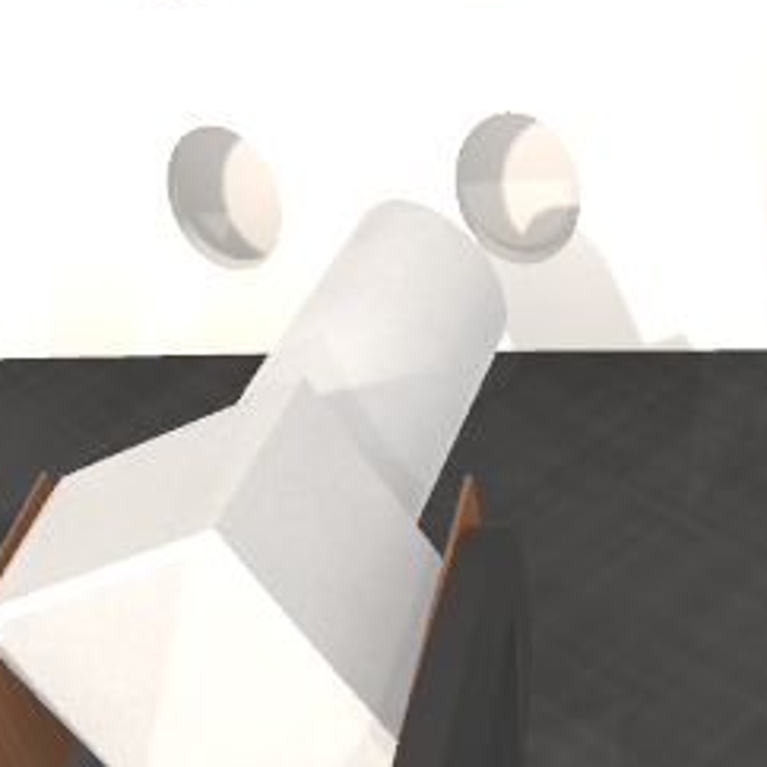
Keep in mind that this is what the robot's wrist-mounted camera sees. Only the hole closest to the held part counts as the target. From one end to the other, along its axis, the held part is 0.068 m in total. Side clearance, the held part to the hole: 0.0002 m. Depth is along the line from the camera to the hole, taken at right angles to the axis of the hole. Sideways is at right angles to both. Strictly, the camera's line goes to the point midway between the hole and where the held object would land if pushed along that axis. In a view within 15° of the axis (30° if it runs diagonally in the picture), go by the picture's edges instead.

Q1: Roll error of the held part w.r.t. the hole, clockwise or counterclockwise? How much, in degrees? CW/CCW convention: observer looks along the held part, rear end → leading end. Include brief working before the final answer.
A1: Across its leading end, its midline runs from [378, 204] to [480, 357]
Matched to the hole, that would run from [416, 197] to [443, 362]
So it's rolled about 25° counterclockwise
=> counterclockwise, 25°
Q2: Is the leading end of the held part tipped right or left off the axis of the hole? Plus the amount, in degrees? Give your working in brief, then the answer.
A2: Leading end at [430, 282]
50 mm back along its center line: [269, 574]
If it were straight, that would be at [325, 578]
The difference has a component of 54.9 px left
At about 10.69 px/mm, that's 54.9 / 10.69 = 5.1 mm
Its rear end leans asin(5.1 / 50) = 6° that way, so its leading end points right
=> right, 6°
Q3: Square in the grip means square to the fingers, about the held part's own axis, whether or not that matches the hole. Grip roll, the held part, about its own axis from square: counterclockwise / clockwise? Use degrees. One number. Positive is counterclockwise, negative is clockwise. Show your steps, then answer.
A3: Across its leading end, its midline runs from [378, 204] to [480, 357]
Square in the fingers, that would run from [416, 197] to [443, 362]
So it's rolled about 25° counterclockwise
=> 25
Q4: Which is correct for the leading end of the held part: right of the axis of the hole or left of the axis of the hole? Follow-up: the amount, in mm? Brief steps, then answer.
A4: Leading end at [430, 282], hole at [517, 190]
Gap along the axis ≈ 29.4 mm
Pushed straight in, it lands at [475, 164]
Its miss has a component of 48.1 px left
Scale that way ≈ 7.39 px/mm
Offset = 48.1 / 7.39 = 6.5 mm
=> left, 6.5 mm
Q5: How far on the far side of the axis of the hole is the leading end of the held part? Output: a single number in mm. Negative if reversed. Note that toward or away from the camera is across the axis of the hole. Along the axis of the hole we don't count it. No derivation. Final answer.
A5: -1.6
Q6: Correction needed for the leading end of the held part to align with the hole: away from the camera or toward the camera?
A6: away
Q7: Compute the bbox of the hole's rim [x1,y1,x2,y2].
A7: [454, 112, 580, 263]
